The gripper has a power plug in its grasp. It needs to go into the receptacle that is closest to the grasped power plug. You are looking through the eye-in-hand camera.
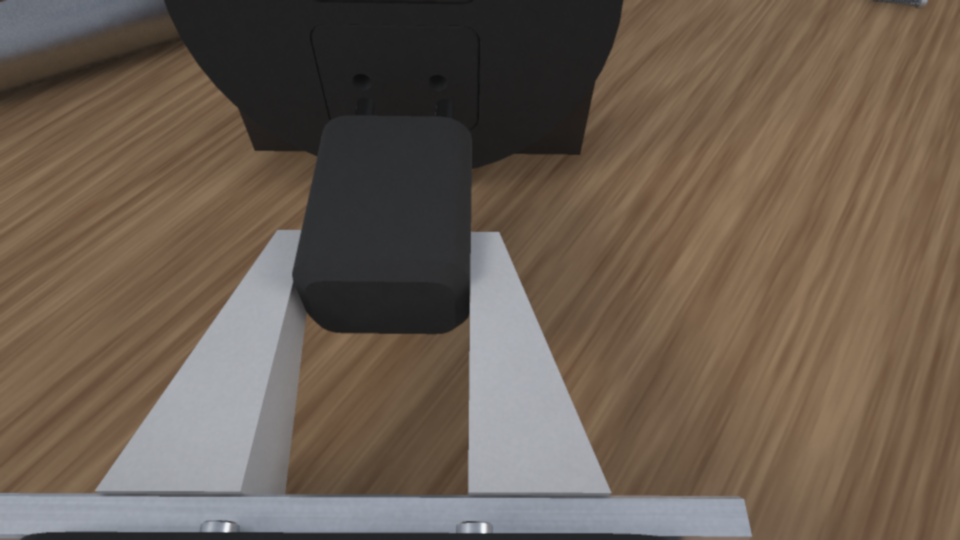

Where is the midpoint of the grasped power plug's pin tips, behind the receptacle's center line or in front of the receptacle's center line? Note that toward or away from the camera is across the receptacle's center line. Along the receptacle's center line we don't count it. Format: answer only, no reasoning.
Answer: In front

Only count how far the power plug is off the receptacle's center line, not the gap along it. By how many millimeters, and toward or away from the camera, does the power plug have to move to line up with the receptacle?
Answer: 1 mm away from the camera.

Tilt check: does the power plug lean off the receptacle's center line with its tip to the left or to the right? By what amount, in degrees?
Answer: 0 deg

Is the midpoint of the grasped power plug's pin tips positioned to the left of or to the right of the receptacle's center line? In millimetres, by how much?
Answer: 2 mm right

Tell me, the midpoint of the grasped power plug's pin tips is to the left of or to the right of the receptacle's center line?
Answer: Right

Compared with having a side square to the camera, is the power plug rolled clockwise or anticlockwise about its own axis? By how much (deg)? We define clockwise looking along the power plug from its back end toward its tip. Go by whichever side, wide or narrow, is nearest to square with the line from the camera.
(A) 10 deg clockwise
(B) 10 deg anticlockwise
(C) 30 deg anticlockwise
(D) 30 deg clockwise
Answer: B

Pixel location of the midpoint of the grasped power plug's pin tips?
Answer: (405, 104)

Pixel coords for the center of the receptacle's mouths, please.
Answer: (399, 82)

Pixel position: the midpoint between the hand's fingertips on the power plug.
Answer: (390, 238)

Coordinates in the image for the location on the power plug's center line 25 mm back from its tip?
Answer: (397, 180)

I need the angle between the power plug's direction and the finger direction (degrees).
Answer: 4

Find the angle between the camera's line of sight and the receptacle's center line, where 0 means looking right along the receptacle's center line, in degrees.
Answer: 38

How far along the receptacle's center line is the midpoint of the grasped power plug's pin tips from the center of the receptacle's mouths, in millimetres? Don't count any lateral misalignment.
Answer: 9 mm

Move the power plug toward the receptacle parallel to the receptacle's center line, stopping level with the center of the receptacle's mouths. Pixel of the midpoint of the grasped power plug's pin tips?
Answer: (408, 79)

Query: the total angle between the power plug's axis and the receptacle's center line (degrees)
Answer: 0
